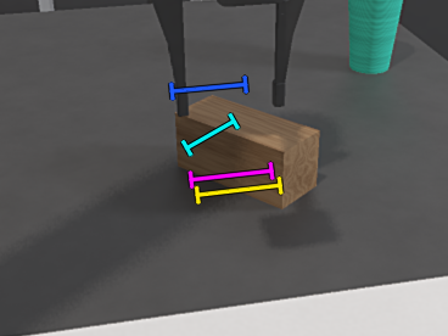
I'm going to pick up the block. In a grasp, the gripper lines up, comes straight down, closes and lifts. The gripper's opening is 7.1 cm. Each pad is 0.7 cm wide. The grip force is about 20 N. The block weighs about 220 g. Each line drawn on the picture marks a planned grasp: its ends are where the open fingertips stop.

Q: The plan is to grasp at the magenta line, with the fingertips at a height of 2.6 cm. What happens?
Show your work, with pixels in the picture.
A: Open fingertips: [191, 179] and [271, 170]
Way in: a finger hits the block at [274, 142].
Answer: A finger hits the block on the way in.
